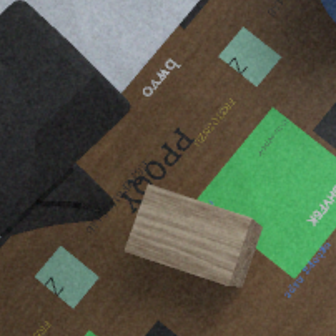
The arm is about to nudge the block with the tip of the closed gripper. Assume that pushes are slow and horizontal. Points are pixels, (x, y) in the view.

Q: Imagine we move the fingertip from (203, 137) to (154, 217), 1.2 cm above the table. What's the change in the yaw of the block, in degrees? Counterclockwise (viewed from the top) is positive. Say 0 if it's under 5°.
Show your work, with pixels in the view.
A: In the view, it goes mostly down.
The center of mass is at (198, 238). Projected to the push's height, it's at (202, 240).
The push's line passes left of the center of mass.
Pushing down, left of the center of mass, turns it counterclockwise.
Answer: 34
